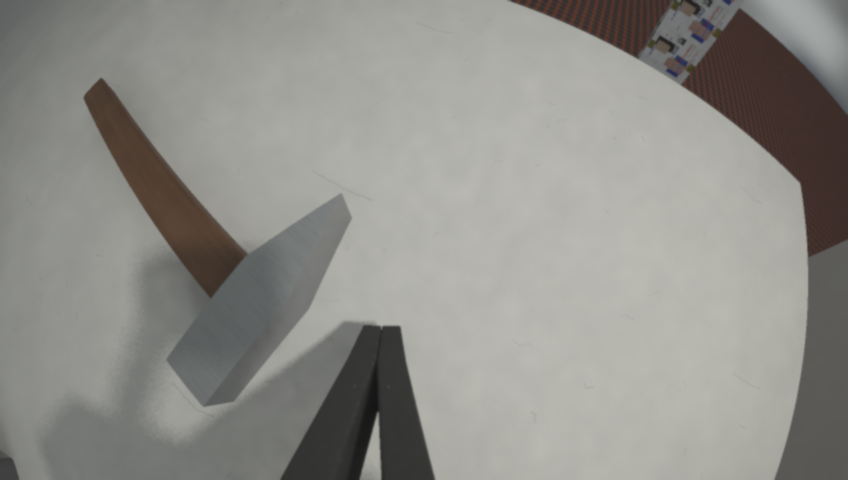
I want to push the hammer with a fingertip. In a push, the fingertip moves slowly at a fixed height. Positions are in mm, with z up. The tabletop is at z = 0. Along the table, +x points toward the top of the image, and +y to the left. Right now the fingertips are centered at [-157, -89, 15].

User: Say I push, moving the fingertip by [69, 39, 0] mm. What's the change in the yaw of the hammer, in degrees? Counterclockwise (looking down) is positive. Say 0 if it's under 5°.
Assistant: 30

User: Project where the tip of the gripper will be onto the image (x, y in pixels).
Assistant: [292, 160]

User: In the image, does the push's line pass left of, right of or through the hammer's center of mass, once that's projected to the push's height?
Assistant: Right of it

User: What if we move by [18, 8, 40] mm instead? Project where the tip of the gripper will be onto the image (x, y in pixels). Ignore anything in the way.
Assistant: [329, 261]

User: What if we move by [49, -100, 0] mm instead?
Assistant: [637, 214]

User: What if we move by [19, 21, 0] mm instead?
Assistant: [320, 288]

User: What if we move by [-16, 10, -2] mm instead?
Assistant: [351, 397]

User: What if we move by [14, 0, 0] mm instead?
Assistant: [383, 306]
